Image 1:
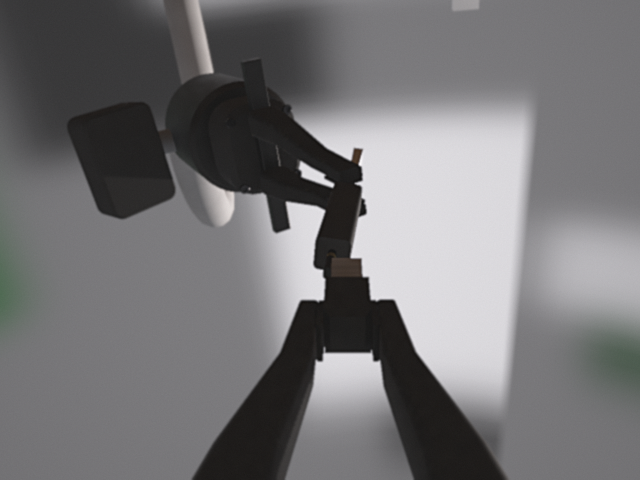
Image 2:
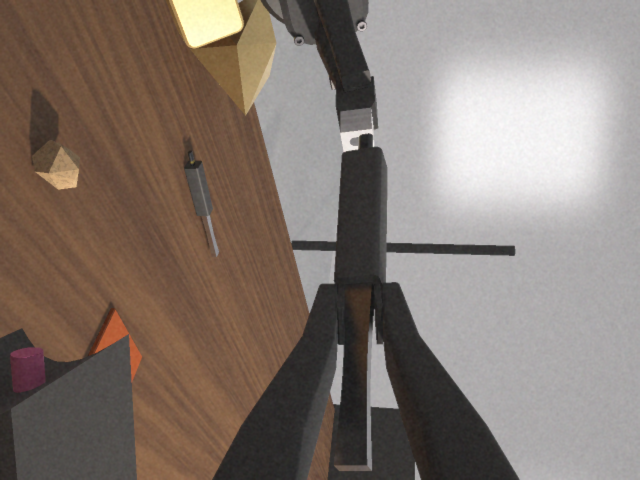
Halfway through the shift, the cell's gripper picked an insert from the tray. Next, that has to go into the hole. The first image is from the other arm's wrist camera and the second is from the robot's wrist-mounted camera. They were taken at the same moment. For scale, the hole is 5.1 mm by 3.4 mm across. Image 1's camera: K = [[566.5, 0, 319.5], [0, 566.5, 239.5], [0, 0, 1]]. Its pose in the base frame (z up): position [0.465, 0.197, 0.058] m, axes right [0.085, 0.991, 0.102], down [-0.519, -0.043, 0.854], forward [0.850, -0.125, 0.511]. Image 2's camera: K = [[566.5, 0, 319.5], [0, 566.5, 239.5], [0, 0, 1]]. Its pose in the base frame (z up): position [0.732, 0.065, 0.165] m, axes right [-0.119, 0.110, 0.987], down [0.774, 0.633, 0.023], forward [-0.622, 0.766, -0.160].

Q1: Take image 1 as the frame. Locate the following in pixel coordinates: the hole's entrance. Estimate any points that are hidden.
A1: (347, 273)
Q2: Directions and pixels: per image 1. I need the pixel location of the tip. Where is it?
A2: (327, 273)
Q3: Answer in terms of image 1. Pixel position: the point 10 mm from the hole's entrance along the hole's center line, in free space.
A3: (346, 257)
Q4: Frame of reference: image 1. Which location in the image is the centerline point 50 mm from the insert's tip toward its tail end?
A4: (346, 200)
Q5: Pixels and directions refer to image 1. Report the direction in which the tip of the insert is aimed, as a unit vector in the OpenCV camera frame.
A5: [-0.15, 0.49, -0.86]
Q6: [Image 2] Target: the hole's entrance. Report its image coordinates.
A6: (357, 141)
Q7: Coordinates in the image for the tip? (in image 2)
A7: (365, 136)
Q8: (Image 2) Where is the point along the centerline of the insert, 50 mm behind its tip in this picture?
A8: (360, 278)
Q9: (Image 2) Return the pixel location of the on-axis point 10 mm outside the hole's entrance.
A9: (358, 161)
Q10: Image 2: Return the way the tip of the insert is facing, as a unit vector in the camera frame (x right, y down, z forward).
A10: [0.07, -0.81, 0.58]
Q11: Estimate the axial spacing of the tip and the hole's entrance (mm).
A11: 5.8 mm
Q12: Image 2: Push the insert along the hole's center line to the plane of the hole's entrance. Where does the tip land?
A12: (365, 125)
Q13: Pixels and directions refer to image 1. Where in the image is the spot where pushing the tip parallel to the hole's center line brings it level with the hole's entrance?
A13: (326, 283)
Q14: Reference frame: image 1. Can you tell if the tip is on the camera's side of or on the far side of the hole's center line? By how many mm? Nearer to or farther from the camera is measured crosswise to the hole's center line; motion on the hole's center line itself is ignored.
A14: far side, 3.4 mm
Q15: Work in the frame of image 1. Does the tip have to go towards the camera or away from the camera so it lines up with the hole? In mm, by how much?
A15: towards, 3.4 mm
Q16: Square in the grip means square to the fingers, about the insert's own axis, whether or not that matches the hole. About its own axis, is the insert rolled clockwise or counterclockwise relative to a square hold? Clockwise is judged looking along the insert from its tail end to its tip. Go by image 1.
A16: counterclockwise
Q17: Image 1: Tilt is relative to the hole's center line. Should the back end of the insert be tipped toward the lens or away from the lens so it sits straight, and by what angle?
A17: Away from the lens, 3.8°
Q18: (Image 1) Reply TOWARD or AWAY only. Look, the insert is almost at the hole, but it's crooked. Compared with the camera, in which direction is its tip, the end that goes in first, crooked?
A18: AWAY
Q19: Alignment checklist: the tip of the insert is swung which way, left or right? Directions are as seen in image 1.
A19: left
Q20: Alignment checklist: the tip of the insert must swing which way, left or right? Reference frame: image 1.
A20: right
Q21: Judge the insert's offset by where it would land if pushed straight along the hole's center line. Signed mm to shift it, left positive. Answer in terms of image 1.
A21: -5.6 mm
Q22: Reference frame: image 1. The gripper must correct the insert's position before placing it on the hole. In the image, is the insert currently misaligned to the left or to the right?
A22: To the left
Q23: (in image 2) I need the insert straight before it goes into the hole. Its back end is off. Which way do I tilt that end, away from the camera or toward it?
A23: Toward the camera.
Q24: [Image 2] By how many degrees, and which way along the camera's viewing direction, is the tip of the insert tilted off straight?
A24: 6.9° toward the camera
